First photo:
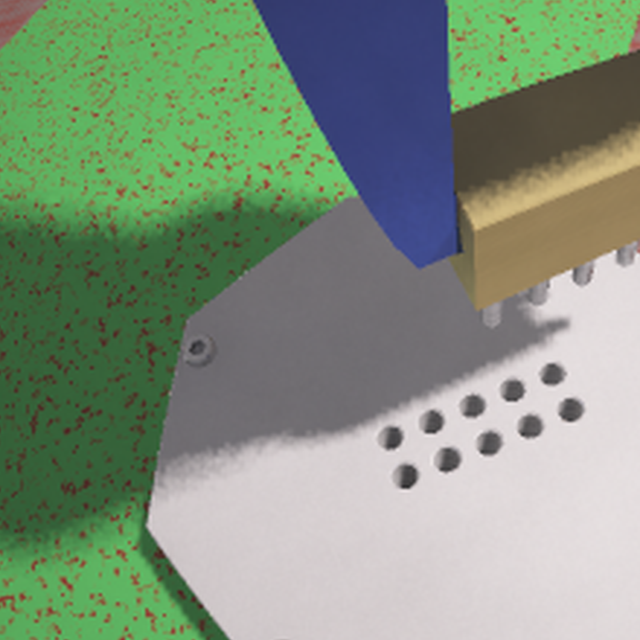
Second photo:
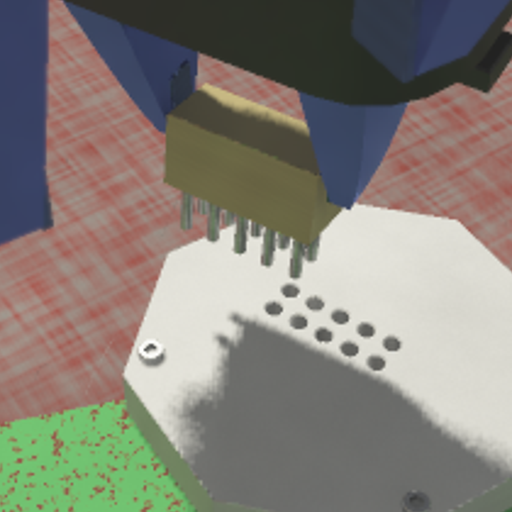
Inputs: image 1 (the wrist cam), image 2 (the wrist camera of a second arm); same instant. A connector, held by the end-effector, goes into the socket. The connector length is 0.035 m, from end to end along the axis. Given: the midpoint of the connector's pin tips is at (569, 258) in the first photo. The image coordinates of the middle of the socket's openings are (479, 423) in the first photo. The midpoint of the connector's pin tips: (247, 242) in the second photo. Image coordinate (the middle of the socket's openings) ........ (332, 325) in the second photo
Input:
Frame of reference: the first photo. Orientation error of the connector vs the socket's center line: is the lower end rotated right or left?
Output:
left

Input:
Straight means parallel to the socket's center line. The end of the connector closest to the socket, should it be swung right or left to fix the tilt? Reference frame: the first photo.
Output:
It should be swung right.

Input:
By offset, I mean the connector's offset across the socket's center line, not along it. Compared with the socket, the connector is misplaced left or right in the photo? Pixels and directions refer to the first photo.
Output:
Right

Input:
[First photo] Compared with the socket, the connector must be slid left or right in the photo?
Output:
Left

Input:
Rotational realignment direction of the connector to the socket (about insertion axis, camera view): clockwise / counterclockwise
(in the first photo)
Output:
clockwise

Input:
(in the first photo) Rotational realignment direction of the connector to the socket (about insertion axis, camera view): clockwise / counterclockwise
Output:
clockwise

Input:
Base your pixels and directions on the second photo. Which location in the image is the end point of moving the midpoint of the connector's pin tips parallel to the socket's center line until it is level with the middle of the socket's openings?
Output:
(246, 311)

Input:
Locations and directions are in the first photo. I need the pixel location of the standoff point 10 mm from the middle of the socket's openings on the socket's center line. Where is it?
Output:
(475, 398)

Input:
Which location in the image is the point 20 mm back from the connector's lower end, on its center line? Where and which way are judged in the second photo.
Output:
(254, 178)

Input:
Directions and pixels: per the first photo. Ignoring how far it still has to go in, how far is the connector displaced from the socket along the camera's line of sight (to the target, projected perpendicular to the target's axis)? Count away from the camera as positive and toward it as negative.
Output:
+16 mm

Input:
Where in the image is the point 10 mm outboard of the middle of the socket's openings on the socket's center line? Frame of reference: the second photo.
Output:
(335, 300)

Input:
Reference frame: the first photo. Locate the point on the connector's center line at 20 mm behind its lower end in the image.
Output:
(582, 186)

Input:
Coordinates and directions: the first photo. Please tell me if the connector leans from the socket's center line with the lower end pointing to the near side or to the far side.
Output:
far side

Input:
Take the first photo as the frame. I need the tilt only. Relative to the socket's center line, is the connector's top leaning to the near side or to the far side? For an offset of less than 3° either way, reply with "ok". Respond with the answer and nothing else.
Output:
near side

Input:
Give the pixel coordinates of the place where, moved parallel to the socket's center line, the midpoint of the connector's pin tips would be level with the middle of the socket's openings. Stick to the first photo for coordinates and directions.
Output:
(565, 340)

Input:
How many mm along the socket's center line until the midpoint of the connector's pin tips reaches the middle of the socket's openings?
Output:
26 mm
